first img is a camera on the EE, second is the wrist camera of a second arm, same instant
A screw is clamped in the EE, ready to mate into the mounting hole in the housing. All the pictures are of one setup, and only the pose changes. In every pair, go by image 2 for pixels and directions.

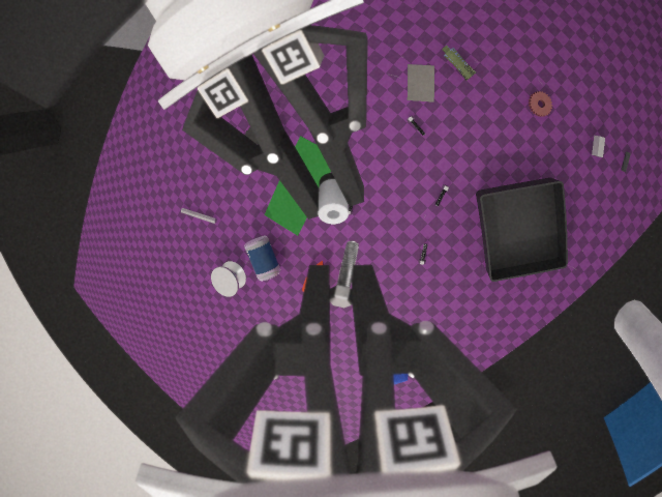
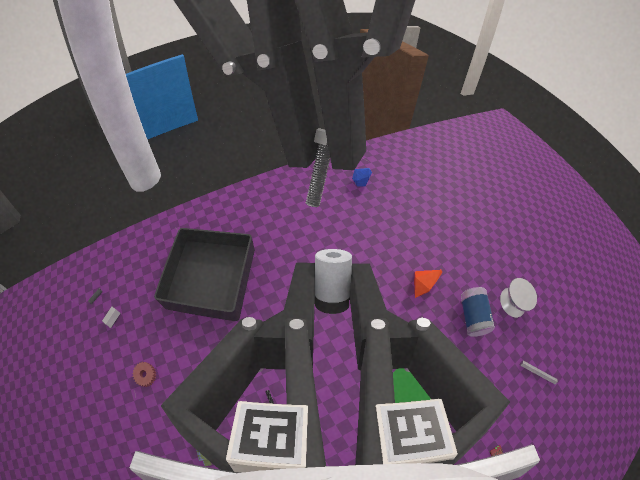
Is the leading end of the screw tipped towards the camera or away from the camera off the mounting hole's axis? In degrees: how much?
Away, 4.9 degrees
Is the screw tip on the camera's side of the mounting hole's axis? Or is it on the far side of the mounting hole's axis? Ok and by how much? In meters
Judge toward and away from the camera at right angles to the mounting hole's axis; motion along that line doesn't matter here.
Far side, 0.0010 m
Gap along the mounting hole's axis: 0.0207 m

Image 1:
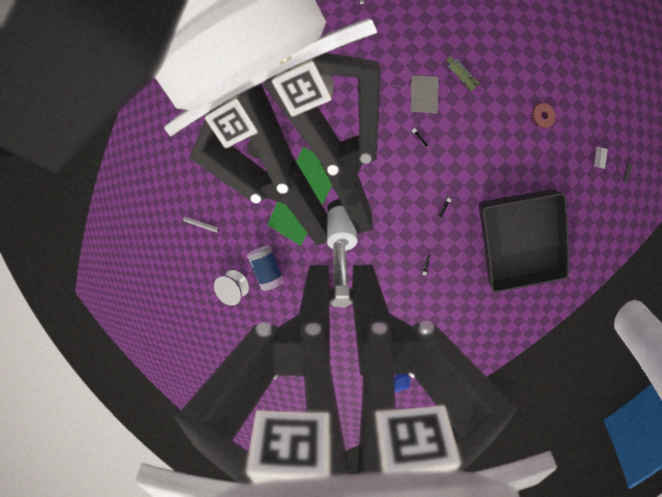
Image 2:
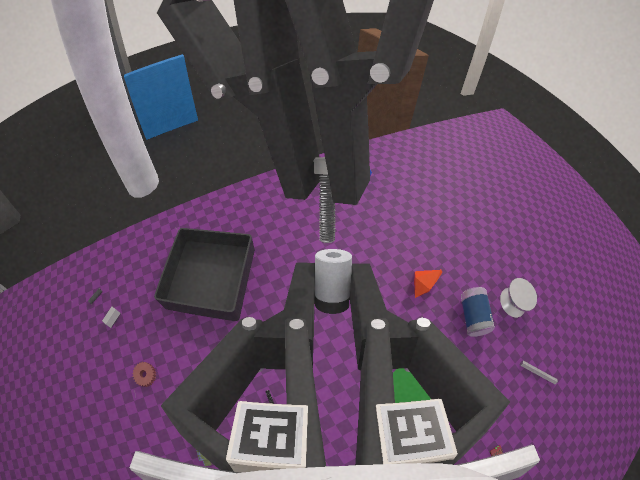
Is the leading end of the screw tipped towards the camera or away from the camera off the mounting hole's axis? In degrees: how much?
Away, 1.0 degrees
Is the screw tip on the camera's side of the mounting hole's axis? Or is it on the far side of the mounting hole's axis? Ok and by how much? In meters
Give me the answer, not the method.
Camera's side, 0.0117 m
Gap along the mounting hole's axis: 0.0100 m

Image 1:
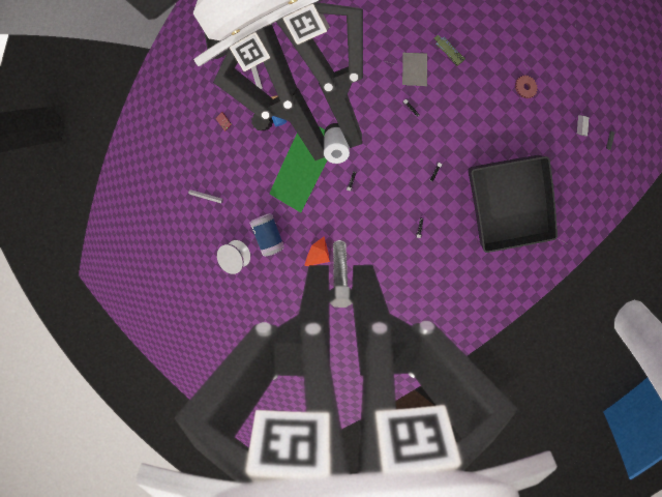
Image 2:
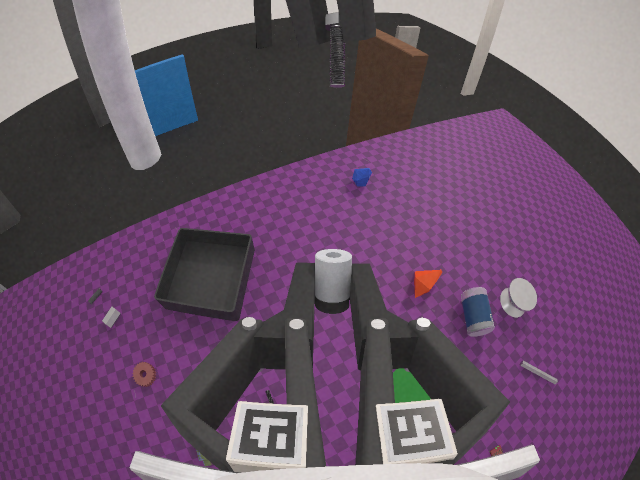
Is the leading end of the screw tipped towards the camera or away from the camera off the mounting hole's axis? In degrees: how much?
0.0 degrees
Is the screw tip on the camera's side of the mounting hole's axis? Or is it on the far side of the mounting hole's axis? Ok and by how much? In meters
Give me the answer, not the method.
0.0000 m
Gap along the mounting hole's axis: 0.0675 m

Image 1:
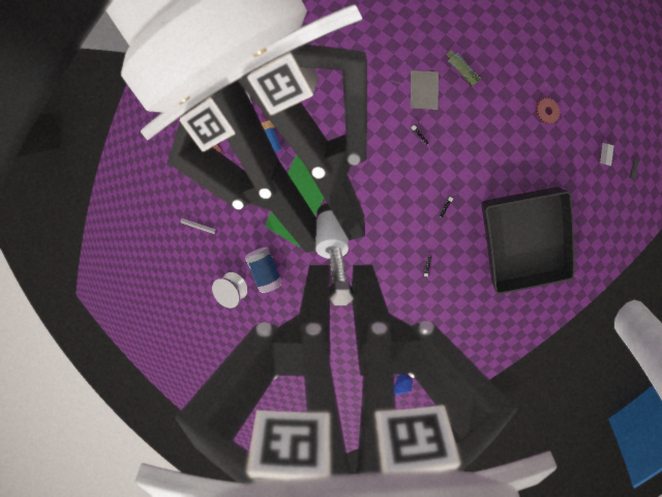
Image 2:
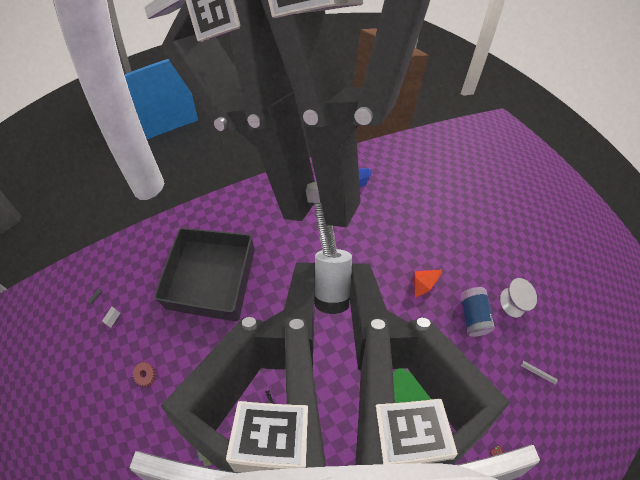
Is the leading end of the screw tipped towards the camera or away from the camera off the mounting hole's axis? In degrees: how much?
Away, 12.6 degrees
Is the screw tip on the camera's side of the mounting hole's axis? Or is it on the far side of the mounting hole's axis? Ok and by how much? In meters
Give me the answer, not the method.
Far side, 0.0003 m
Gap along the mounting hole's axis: 0.0009 m

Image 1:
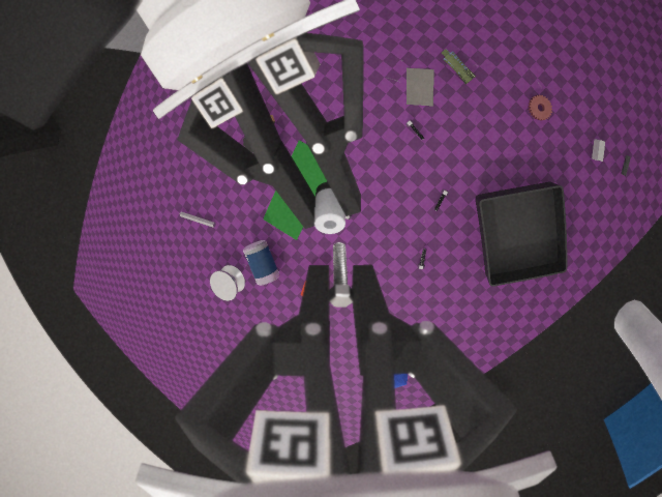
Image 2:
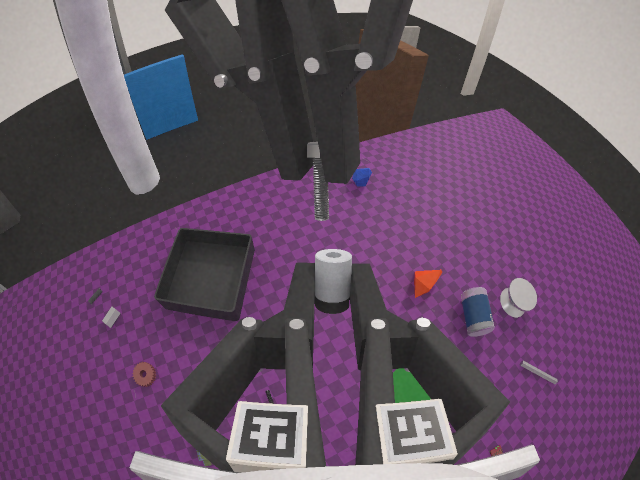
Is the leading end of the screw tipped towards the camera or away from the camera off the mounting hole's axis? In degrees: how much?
Away, 4.8 degrees
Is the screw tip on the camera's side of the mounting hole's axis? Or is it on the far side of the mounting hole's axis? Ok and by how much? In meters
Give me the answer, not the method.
Camera's side, 0.0011 m
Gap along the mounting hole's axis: 0.0155 m

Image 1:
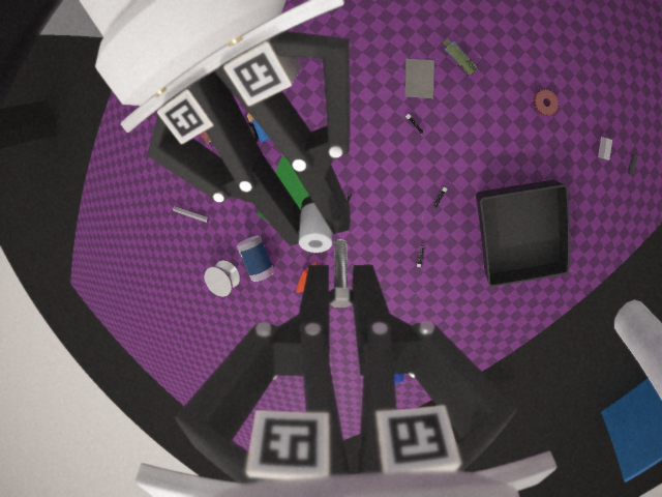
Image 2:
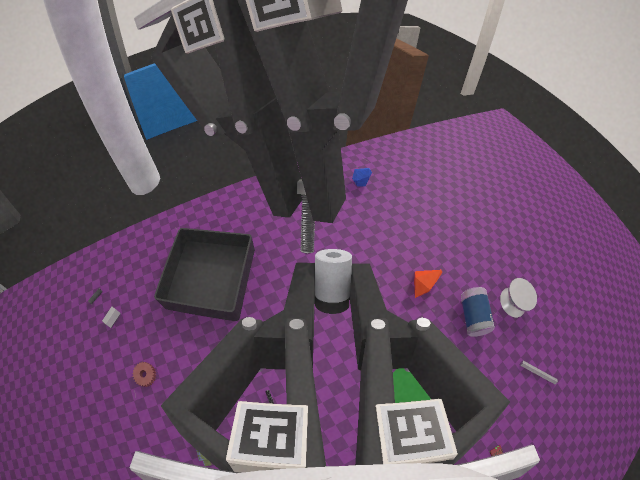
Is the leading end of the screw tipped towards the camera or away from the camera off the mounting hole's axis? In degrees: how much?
Towards, 1.1 degrees
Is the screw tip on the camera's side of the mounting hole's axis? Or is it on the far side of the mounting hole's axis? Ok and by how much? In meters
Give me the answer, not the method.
Far side, 0.0032 m
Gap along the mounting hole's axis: 0.0002 m
